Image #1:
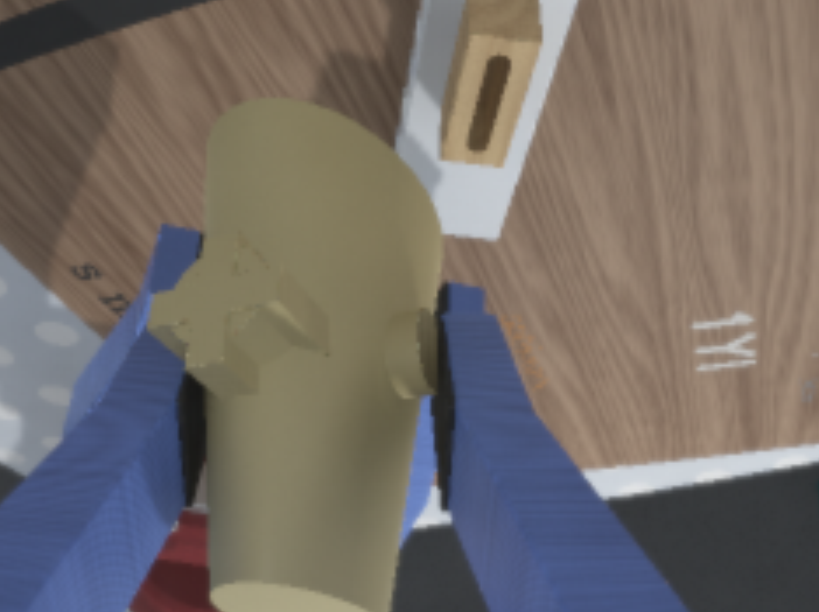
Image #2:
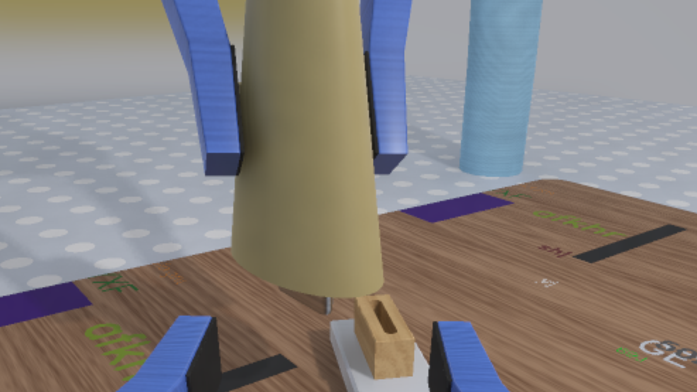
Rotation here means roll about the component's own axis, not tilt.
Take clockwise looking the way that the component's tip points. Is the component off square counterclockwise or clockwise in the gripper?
Counterclockwise
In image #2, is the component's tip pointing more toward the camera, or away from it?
Away
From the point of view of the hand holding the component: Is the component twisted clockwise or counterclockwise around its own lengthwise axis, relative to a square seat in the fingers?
Counterclockwise
